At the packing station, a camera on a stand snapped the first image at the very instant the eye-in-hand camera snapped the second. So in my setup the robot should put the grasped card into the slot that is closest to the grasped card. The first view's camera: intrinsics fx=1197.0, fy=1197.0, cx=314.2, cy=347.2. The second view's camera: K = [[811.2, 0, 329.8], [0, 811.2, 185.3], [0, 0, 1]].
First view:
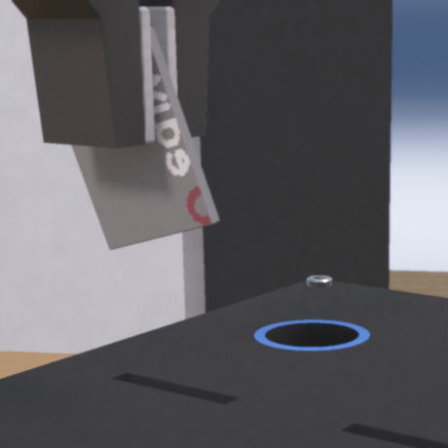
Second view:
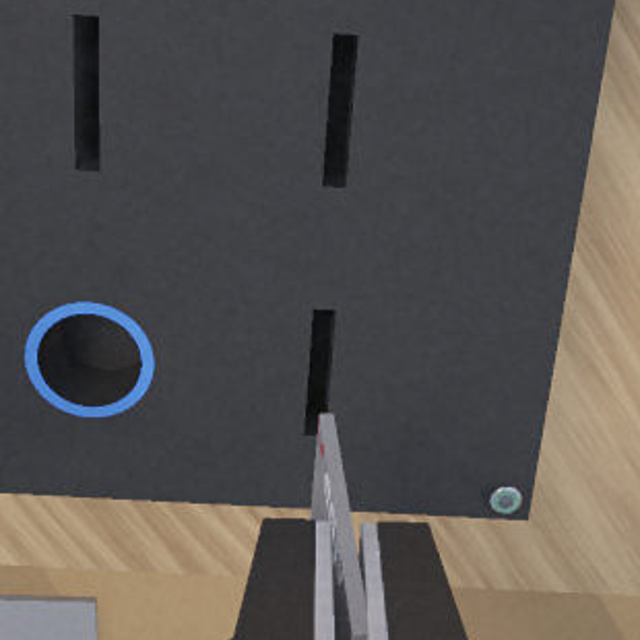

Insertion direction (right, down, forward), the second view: [-0.01, -0.28, 0.96]
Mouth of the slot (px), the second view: (319, 374)
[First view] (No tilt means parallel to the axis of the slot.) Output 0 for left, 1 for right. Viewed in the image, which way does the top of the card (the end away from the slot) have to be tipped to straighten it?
1
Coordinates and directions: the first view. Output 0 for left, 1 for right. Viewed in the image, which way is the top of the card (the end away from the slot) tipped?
0
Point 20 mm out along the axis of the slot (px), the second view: (319, 437)
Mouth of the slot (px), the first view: (173, 387)
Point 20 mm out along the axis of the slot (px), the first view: (169, 275)
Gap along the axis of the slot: 26.6 mm
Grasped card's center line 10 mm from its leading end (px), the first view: (142, 179)
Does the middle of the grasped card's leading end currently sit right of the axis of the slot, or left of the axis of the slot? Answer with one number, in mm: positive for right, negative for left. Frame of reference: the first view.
-0.8
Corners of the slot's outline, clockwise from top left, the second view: (313, 308), (336, 310), (325, 436), (303, 435)
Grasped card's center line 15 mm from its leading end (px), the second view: (334, 557)
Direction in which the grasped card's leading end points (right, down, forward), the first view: [0.31, 0.93, 0.22]
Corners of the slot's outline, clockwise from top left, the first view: (110, 378), (127, 372), (240, 397), (225, 404)
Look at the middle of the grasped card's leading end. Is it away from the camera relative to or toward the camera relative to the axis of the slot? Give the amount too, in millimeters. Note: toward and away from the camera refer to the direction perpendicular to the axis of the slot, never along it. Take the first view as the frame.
Away, 0.4 mm
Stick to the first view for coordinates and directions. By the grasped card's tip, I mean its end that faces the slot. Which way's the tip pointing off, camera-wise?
Toward the camera.
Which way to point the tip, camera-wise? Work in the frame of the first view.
Away from the camera.
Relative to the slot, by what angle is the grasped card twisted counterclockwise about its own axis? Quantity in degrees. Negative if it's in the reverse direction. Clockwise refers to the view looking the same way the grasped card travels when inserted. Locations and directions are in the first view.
1
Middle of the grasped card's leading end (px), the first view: (163, 236)
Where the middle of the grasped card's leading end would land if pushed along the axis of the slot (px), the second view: (320, 378)
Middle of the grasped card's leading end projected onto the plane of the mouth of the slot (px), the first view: (169, 387)
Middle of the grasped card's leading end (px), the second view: (321, 467)
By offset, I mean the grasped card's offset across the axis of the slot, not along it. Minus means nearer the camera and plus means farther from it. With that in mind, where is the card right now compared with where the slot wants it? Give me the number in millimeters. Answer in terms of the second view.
+0.9 mm
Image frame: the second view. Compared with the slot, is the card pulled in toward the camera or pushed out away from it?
Pushed out
